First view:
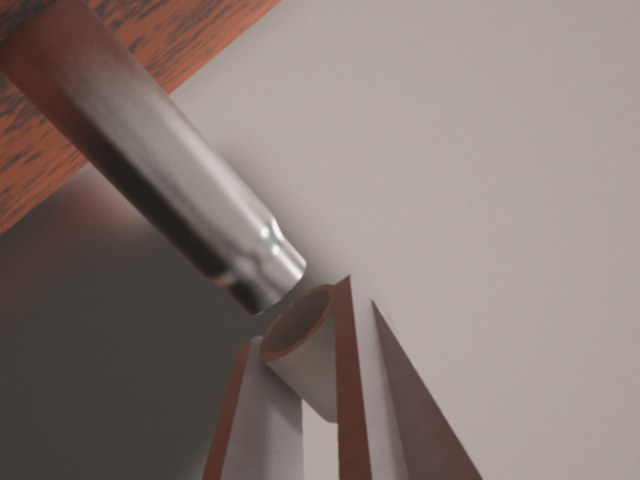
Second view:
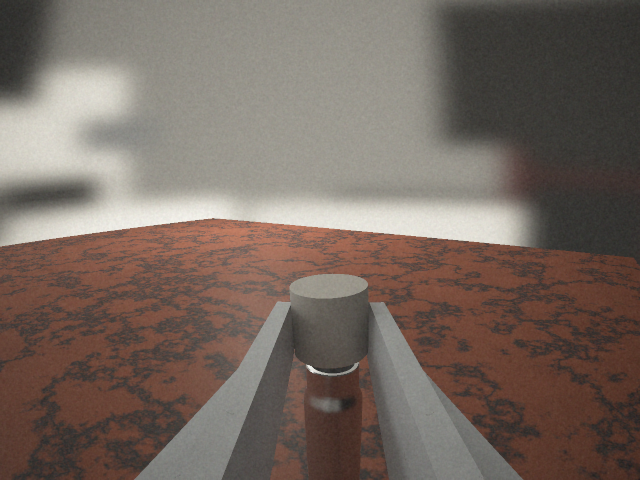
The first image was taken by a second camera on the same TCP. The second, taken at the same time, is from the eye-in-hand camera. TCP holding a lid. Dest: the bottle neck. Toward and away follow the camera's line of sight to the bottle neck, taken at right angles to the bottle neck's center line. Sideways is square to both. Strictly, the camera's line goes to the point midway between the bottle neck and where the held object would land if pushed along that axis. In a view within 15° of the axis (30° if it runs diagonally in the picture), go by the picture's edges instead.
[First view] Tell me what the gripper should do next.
Swing the lid's rear end 2° away from the camera, pivoting on its leading end. Move the lid 1.9 mm right and 5.6 mm away from the camera. Then guide it straight on.

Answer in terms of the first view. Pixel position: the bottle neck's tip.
[276, 287]

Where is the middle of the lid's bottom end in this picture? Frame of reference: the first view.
[296, 320]

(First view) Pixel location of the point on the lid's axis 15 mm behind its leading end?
[334, 359]

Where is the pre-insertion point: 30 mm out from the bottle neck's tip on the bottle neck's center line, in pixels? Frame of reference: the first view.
[346, 362]

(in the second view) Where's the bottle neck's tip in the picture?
[332, 362]

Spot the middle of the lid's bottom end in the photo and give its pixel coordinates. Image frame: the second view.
[331, 350]

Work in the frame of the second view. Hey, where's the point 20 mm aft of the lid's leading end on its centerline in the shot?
[329, 297]

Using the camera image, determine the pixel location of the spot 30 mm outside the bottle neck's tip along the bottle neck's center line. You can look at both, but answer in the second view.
[331, 286]

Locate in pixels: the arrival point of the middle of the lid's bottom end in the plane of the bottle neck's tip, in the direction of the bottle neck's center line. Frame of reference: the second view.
[331, 370]

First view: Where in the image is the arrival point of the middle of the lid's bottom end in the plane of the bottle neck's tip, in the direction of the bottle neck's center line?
[275, 297]

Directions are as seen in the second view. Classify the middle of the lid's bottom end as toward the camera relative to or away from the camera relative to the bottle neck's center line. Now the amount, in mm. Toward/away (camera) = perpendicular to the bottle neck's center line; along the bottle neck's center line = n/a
Toward, 5.9 mm
